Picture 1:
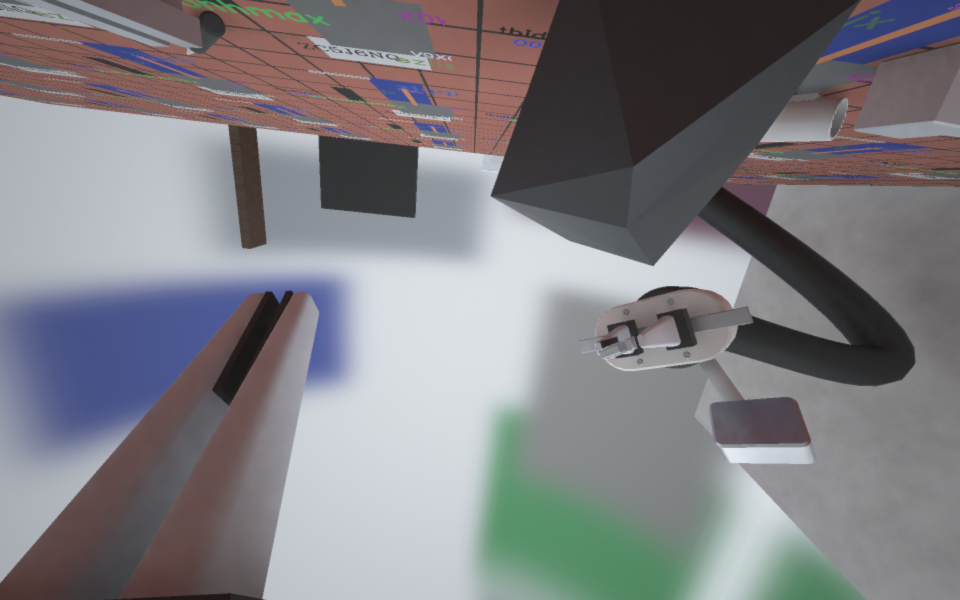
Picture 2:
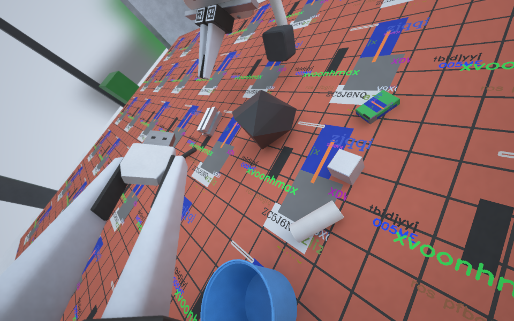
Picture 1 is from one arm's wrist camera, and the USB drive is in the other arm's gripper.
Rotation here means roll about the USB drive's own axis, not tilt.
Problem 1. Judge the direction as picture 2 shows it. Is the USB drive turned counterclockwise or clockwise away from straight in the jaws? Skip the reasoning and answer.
clockwise
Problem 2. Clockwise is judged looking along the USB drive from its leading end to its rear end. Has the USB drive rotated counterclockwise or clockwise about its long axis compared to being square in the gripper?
counterclockwise
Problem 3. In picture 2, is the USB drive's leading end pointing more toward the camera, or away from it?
away
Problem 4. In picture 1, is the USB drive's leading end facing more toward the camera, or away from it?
toward
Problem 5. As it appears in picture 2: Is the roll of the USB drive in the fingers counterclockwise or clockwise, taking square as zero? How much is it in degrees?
11° clockwise
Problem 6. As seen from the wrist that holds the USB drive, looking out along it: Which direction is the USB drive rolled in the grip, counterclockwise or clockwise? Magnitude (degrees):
11° clockwise
